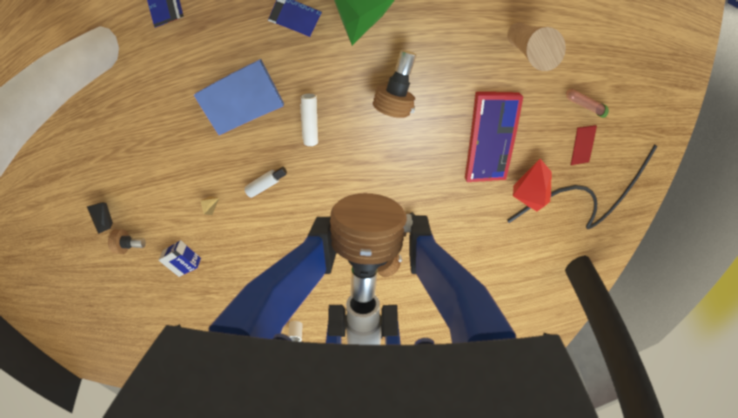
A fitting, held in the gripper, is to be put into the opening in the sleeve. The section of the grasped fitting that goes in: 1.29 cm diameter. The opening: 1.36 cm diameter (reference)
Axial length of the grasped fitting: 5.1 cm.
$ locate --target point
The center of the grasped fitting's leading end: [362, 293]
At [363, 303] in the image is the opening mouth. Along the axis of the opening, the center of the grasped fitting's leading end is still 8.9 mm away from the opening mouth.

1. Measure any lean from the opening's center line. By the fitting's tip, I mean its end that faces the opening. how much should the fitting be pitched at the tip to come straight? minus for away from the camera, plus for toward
-5°
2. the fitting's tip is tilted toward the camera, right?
yes
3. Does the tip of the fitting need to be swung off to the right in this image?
Yes.
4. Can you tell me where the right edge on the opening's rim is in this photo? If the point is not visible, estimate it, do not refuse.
[375, 303]
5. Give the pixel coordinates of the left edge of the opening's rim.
[350, 303]
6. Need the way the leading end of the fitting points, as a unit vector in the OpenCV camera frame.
[-0.06, 0.84, 0.54]
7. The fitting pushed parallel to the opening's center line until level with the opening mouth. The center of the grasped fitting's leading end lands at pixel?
[362, 303]
